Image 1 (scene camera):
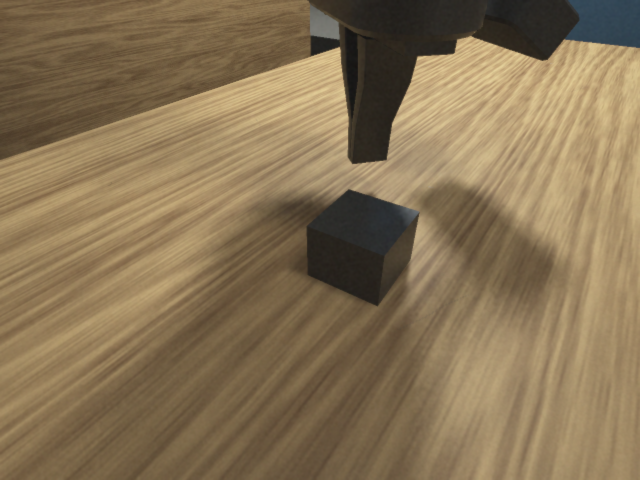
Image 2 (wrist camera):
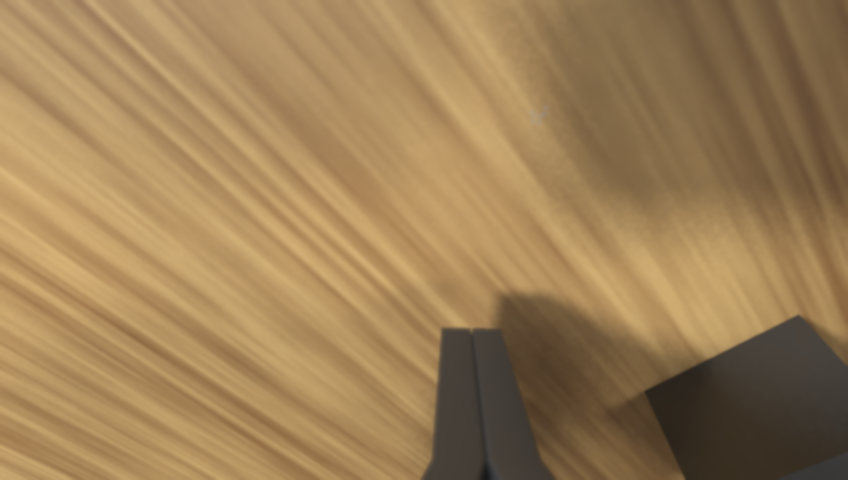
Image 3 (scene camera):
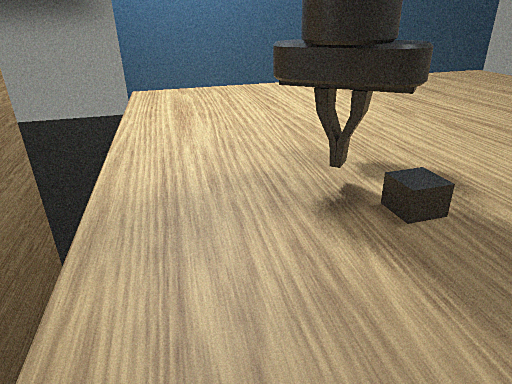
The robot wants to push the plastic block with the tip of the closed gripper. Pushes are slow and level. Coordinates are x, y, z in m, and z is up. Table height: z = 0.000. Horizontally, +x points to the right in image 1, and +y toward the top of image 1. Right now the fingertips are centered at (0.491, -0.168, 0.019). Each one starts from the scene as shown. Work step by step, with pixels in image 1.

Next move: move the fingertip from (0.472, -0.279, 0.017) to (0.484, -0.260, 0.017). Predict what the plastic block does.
Center of mass: (362, 244)
Path: (341, 296) to (369, 263)
Looking along the push, its line passes 0.010 m right of the center of mass.
Pushing on the right turns it counterclockwise.
Answer: It slides, and turns counterclockwise by about 25° (seen from above).

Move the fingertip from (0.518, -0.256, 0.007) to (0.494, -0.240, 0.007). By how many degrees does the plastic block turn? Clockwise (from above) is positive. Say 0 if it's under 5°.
Center of mass: (362, 244)
Path: (445, 275) to (384, 251)
Looking along the push, its line passes 0.009 m right of the center of mass.
Pushing on the right turns it counterclockwise.
Answer: -30

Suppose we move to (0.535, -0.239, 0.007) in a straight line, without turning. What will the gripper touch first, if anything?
Path of the gripper's tip: (367, 158) to (470, 249)
Height above the table: 0.019 m to 0.007 m
Nothing is in the way.
Answer: Nothing

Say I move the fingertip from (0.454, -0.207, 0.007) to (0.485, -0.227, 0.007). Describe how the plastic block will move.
Center of mass: (362, 244)
Path: (301, 211) to (362, 234)
Looking along the push, its line passes 0.015 m left of the center of mass.
Pushing on the left turns it clockwise.
Answer: It slides, and turns clockwise by about 40° (seen from above).

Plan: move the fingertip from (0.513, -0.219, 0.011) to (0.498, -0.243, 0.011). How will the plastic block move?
Center of mass: (362, 244)
Path: (418, 218) to (395, 248)
Looking along the push, its line passes 0.013 m left of the center of mass.
Pushing on the left turns it clockwise.
Answer: It slides, and turns clockwise by about 35° (seen from above).

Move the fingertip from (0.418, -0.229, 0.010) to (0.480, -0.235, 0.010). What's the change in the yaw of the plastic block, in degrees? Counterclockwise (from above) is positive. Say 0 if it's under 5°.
Center of mass: (362, 244)
Path: (227, 232) to (355, 240)
Looking along the push, its line passes 0.008 m left of the center of mass.
Pushing on the left turns it clockwise.
Answer: -26
